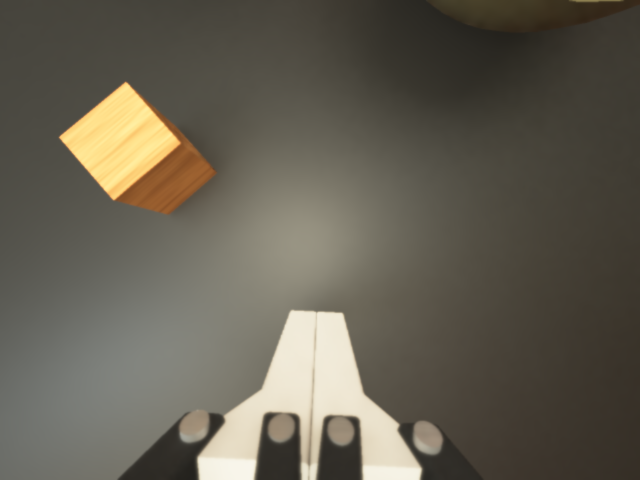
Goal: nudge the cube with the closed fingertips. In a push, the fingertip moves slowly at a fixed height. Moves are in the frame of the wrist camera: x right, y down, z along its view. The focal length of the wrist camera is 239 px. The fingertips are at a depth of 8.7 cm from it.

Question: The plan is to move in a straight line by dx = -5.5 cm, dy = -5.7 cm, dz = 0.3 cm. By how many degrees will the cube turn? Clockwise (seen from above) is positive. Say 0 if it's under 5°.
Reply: 0
